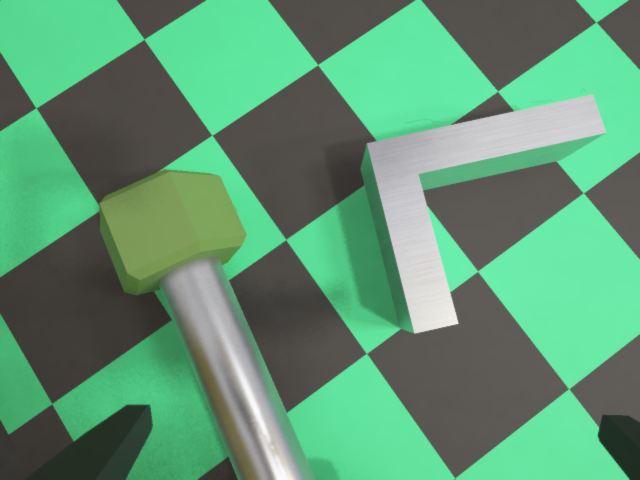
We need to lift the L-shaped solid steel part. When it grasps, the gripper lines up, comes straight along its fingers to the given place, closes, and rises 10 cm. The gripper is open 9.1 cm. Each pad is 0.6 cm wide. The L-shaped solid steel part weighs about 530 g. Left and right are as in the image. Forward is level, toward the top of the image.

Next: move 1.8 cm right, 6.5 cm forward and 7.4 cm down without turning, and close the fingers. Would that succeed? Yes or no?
Yes

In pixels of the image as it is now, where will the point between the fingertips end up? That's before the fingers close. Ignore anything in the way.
(393, 198)

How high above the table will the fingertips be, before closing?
1.5 cm

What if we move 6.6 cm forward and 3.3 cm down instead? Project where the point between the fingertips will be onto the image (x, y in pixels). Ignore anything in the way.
(357, 164)

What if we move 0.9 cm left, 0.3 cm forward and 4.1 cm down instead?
(327, 371)

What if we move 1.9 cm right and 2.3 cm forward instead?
(460, 303)

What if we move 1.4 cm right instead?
(440, 420)

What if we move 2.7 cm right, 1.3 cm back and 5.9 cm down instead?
(432, 411)

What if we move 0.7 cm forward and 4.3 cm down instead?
(357, 357)

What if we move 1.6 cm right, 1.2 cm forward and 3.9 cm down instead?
(412, 342)
